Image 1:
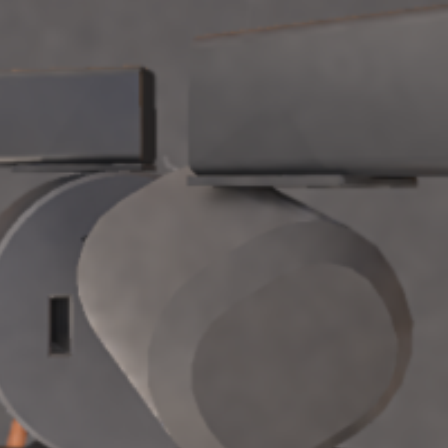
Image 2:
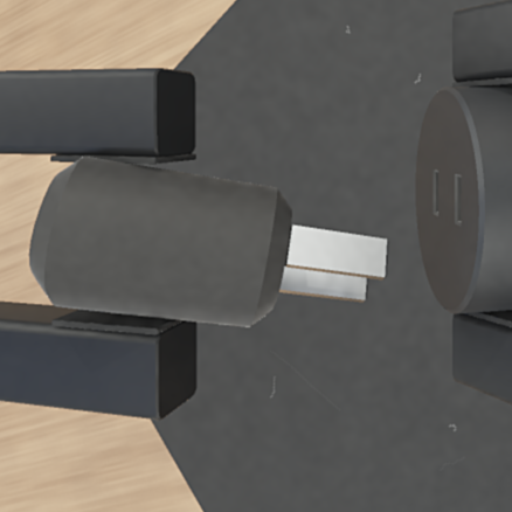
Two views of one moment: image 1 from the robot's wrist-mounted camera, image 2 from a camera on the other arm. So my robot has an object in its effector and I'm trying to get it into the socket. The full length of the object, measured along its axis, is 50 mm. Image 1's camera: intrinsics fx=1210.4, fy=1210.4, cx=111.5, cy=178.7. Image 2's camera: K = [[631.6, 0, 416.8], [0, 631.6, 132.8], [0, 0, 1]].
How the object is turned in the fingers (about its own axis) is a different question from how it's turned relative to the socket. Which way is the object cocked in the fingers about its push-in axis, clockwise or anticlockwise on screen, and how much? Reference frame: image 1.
anticlockwise, 31°
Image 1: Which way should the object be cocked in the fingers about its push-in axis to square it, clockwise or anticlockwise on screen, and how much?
clockwise, 31°
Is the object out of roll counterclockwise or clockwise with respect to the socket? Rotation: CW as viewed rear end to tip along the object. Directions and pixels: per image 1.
Counterclockwise
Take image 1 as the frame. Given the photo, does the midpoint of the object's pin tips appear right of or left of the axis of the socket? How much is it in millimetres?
Right, 1 mm
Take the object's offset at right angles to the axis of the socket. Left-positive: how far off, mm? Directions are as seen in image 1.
-1 mm
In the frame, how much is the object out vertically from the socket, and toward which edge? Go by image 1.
13 mm, toward the top edge
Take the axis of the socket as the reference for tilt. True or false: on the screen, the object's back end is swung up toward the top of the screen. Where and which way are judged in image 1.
False
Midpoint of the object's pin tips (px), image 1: (141, 230)
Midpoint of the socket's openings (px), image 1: (108, 323)
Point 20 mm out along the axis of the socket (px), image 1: (149, 343)
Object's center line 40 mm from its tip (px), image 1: (254, 328)
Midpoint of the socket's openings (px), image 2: (446, 196)
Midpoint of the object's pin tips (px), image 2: (376, 272)
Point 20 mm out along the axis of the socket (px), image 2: (328, 199)
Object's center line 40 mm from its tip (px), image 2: (122, 237)
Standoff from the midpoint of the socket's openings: 12 mm
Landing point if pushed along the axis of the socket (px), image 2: (443, 268)
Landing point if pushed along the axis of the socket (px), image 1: (118, 227)
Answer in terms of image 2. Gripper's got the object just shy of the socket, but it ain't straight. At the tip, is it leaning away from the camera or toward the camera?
Away
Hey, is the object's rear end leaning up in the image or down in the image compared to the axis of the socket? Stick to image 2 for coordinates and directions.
Up
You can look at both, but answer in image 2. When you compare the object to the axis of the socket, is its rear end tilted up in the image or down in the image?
Up
